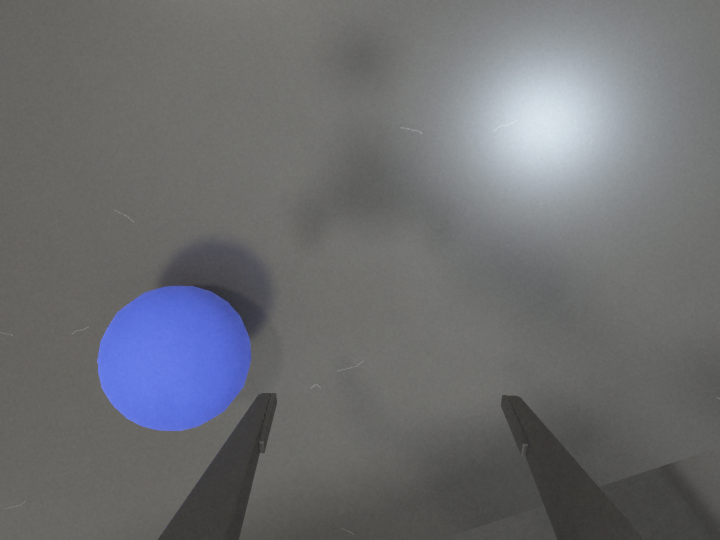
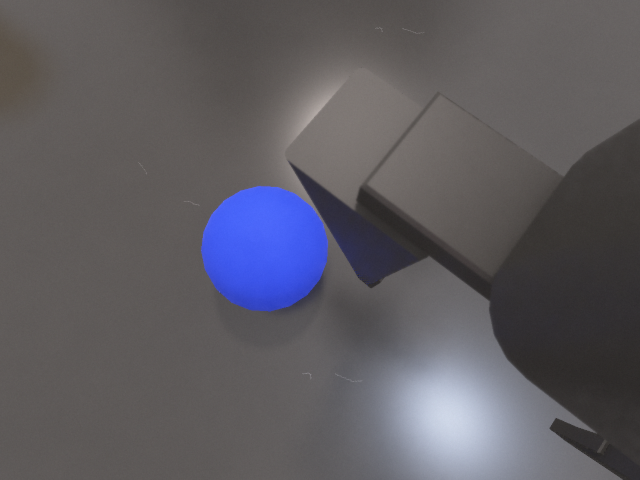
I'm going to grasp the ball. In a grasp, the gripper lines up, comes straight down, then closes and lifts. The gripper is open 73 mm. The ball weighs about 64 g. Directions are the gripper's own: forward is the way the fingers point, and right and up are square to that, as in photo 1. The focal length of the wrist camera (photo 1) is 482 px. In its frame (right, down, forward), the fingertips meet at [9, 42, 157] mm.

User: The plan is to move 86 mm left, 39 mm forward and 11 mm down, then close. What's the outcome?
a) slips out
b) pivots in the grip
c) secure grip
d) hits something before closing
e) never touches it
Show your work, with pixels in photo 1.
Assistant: Open fingertips: [83, 357] and [262, 358]
Their height above the table: 32 mm
Way in: clear.
The fingers overlap it by 26 mm from their tips.
Width at the pads: 57 mm
Once gripped, the pads press on it about 10° from head-on.
Weight: about 64 g
Center of mass: [178, 356], 1 mm horizontally from the middle of where it's gripped
The pads can hold that.
Answer: c

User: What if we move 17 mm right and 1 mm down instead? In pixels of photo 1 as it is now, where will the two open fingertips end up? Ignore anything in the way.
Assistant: [328, 399] and [552, 401]

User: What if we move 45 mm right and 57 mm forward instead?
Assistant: [402, 315] and [570, 317]
